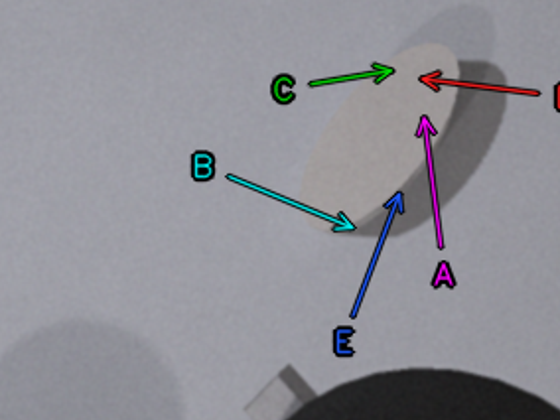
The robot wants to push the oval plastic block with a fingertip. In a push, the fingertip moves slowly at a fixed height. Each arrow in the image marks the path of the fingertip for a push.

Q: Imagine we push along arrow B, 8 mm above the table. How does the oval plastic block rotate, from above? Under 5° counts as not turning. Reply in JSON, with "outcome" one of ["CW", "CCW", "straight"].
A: {"outcome": "CCW"}
